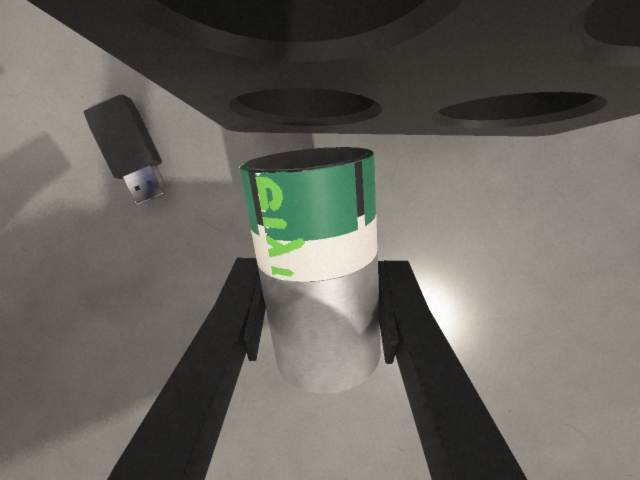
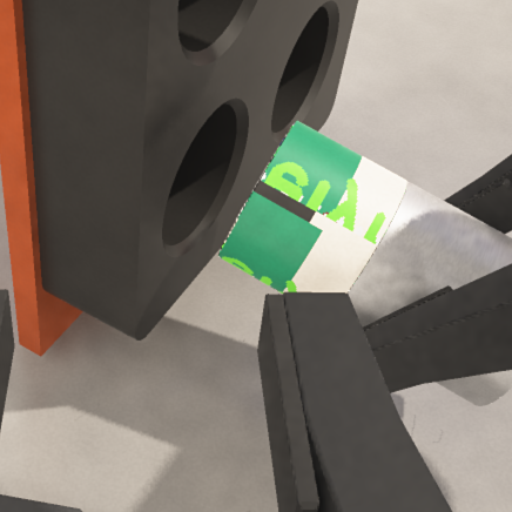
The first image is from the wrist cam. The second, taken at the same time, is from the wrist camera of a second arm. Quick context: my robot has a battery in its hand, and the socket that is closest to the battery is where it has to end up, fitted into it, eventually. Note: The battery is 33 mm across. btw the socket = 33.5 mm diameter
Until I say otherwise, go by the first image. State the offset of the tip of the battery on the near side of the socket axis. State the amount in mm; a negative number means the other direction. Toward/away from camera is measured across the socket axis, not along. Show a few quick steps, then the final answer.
The first image: tip at (306,156), socket at (306,111)
The second image: tip at (255,188), socket at (207,179)
Let g be the gap along the axis, d the offset away from the first image's camera, and s the offset to the right in the first image
s ≈ 0.1 mm
In the first image it looks 10.4 mm out along the axis: 0.97 g + 0.22 d = 10.4
In the second image it looks -2.3 mm across the axis (down is positive): 0.76 d - 0.65 s = -2.3
Solving: g = 11.4 mm, d = -2.9 mm
So: +2.9
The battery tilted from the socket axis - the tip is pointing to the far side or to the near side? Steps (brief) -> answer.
If it were straight, the battery would be seen about 84° from end-on
It's seen about 98° from end-on
Its back end leans 98 - 84 = 14° to the far side, so its tip points to the near side
So: Near side
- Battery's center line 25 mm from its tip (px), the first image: (316,249)
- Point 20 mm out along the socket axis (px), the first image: (305,192)
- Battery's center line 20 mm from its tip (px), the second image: (339,235)
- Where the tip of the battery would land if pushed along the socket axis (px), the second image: (209,168)
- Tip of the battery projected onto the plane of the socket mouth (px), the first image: (306,108)
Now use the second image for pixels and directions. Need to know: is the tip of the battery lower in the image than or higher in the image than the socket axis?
Higher
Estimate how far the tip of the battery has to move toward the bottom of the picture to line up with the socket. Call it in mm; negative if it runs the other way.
+2.3
